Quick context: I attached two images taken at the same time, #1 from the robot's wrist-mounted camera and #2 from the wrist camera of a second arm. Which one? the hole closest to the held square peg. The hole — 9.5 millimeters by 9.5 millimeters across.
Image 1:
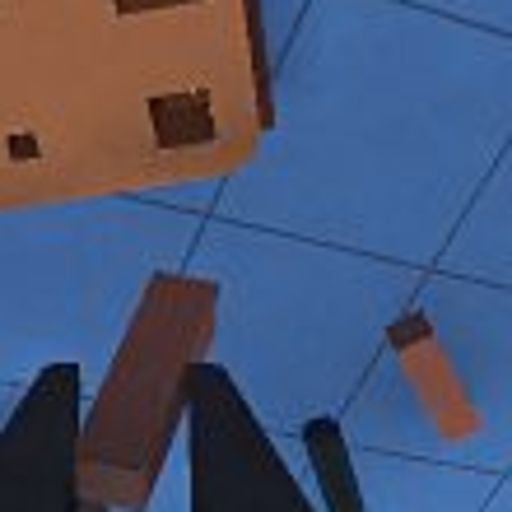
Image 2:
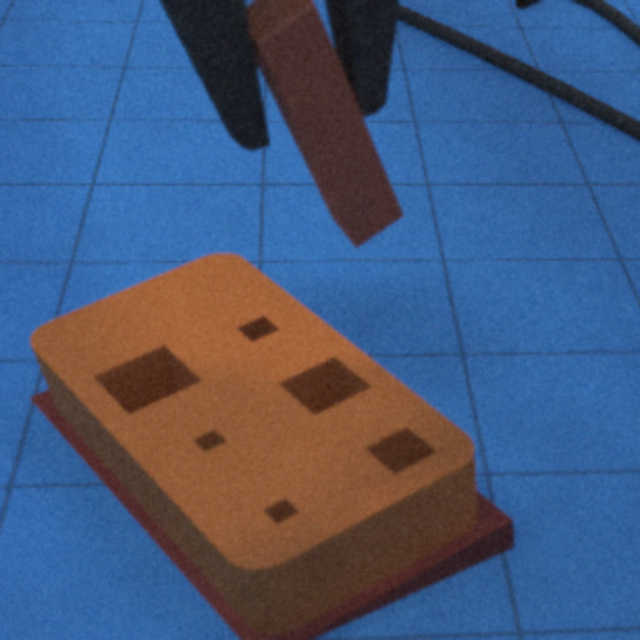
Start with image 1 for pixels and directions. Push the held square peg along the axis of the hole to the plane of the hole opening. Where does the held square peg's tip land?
[175, 125]
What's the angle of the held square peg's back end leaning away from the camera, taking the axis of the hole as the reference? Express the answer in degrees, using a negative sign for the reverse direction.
+3
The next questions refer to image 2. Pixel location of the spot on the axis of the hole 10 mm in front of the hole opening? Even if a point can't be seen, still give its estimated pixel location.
[395, 401]
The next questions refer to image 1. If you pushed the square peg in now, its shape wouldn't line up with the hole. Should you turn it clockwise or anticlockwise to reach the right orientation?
Turn it anticlockwise.
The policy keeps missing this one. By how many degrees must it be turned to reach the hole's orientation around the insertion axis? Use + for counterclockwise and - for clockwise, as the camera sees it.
10°
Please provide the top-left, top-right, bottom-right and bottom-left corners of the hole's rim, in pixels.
[147, 98], [208, 88], [217, 141], [157, 150]
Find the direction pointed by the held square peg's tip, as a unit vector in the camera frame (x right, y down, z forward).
[0.31, -0.69, 0.65]
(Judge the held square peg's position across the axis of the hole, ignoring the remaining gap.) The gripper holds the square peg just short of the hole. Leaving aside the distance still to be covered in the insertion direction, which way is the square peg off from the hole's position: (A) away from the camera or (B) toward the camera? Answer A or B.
A
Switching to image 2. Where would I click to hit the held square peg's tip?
[368, 219]
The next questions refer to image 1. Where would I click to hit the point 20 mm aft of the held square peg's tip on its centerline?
[139, 408]
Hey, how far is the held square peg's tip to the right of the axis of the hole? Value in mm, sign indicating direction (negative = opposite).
-1.2
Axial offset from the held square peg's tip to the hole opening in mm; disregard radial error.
42.9 mm
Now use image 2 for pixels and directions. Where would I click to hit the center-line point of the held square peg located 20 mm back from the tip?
[313, 97]
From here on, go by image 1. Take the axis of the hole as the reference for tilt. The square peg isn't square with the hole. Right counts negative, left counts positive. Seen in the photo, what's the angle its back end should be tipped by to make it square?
-19°
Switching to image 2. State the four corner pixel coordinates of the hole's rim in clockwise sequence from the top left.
[364, 447], [407, 425], [437, 450], [394, 473]
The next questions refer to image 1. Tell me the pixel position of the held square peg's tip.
[186, 298]
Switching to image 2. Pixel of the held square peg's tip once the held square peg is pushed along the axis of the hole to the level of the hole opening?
[397, 453]
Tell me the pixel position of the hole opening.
[400, 448]
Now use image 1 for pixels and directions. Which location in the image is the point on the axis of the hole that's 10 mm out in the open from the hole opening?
[185, 155]
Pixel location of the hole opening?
[182, 120]
